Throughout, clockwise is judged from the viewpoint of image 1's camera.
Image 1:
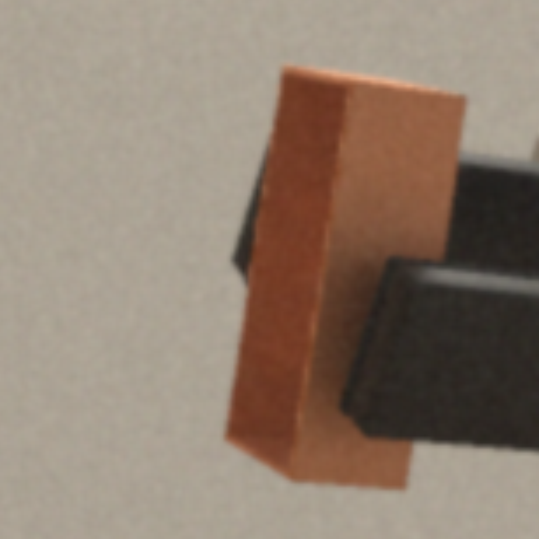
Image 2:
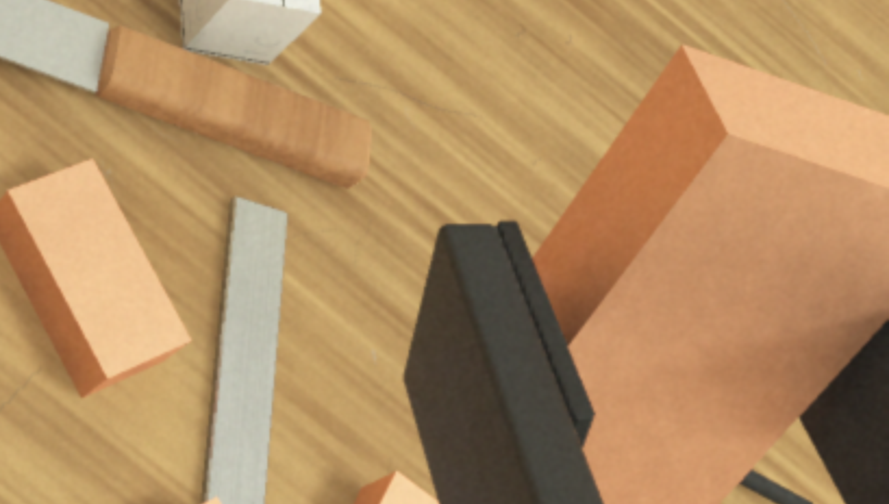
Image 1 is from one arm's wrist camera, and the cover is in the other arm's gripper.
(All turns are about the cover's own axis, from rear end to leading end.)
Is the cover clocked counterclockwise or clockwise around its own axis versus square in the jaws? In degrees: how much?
17.9 degrees counterclockwise
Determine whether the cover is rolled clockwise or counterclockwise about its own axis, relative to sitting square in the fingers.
Counterclockwise
